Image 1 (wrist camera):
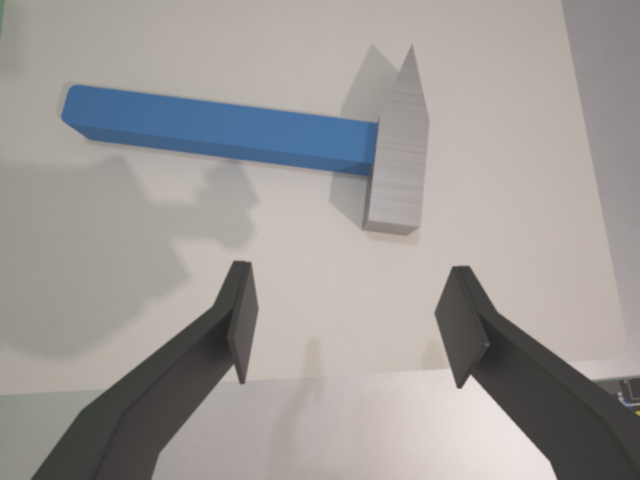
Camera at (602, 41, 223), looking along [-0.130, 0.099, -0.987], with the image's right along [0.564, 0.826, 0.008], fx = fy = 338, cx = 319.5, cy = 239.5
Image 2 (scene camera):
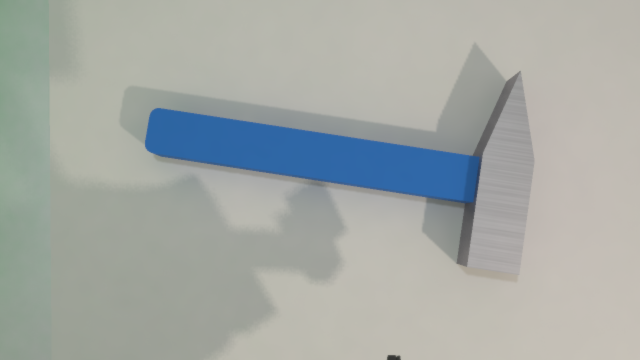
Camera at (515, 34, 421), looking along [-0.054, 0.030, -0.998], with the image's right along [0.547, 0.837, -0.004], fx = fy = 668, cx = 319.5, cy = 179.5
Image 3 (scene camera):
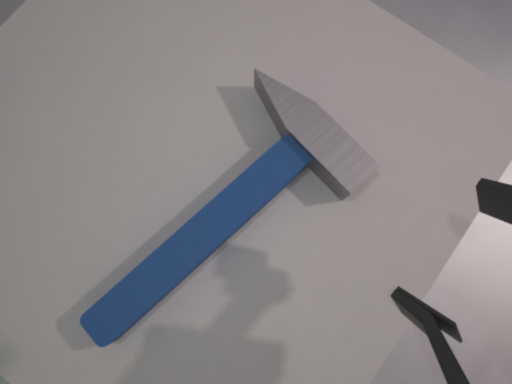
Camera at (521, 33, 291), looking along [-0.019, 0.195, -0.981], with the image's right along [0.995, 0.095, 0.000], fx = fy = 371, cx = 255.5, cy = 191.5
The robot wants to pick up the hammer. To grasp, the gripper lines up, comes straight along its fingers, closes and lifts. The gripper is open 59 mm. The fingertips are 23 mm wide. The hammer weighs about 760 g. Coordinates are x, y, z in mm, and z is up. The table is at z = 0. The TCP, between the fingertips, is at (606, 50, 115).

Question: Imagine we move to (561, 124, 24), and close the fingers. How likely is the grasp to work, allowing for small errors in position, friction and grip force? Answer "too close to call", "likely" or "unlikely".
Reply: likely

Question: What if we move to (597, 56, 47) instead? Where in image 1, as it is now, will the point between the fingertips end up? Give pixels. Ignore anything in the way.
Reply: (334, 270)

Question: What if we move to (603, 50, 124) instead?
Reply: (346, 279)

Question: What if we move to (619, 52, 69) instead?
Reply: (358, 312)

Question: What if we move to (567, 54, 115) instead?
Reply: (290, 183)

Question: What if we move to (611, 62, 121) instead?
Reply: (392, 278)

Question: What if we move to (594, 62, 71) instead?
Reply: (345, 254)

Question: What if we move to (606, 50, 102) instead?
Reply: (345, 289)
